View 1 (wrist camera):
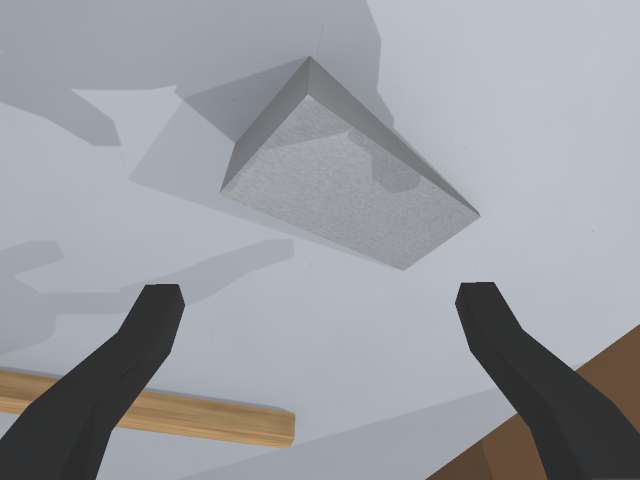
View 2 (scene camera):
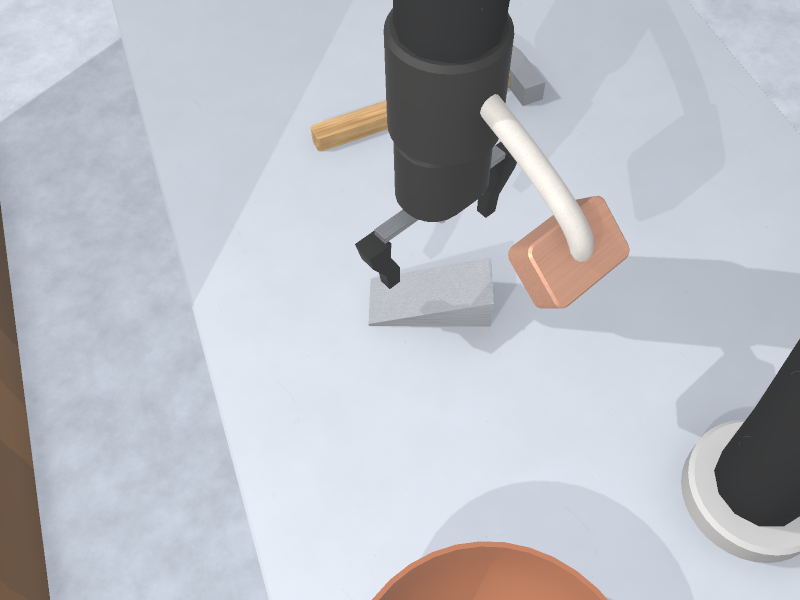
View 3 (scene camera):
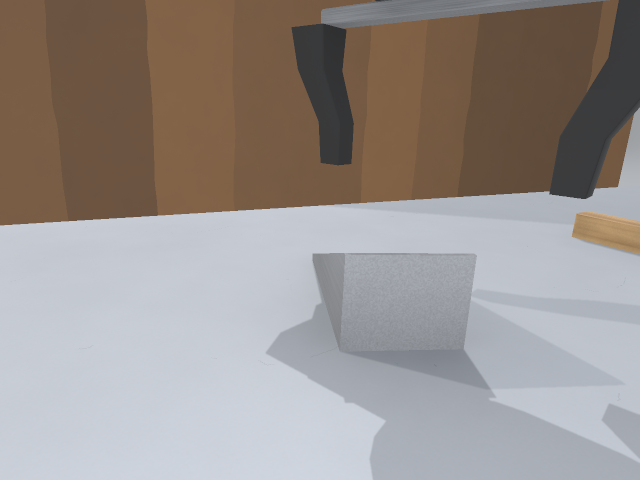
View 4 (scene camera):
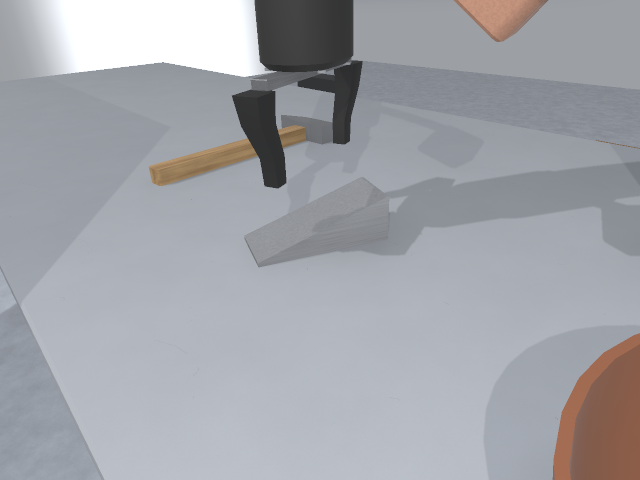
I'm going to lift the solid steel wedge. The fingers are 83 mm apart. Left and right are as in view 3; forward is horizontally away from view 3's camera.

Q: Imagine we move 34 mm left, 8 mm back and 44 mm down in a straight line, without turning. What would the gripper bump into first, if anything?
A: The solid steel wedge
